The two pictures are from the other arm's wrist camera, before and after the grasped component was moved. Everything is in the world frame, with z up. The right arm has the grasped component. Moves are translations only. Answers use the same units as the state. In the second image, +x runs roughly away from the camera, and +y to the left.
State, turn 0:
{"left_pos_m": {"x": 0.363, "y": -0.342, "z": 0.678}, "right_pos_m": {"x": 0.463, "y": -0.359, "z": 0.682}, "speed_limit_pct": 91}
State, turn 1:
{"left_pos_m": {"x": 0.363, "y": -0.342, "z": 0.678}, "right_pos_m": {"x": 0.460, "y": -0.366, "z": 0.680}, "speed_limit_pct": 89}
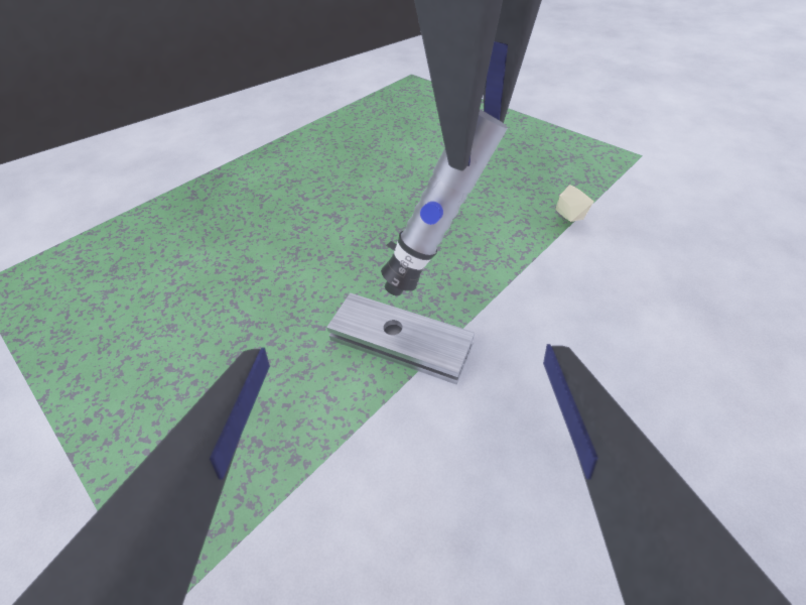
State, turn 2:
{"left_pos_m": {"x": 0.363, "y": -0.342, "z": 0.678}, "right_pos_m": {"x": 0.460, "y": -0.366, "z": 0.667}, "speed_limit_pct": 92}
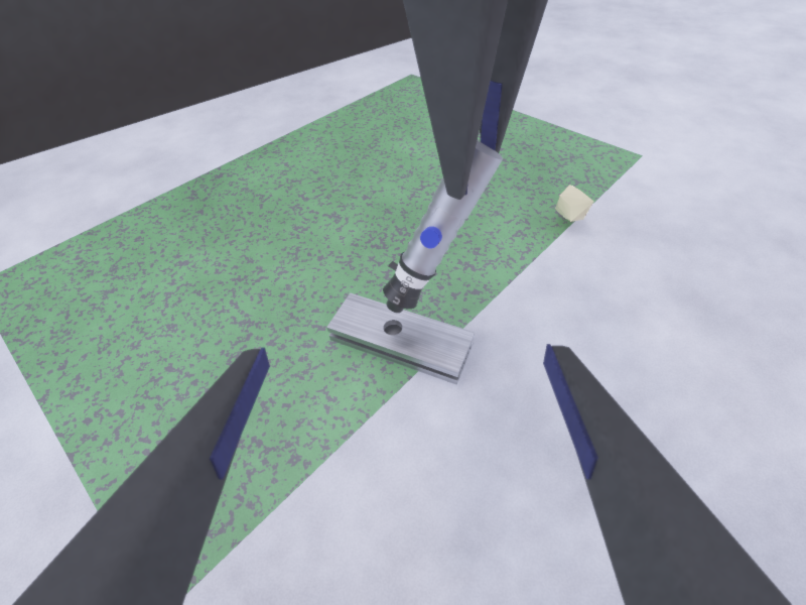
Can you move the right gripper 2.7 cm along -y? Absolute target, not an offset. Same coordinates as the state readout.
{"x": 0.460, "y": -0.393, "z": 0.667}
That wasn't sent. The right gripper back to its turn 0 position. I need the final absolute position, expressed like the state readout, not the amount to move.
{"x": 0.463, "y": -0.359, "z": 0.682}
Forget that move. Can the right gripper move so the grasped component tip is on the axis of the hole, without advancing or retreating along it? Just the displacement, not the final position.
{"x": -0.001, "y": 0.001, "z": 0.000}
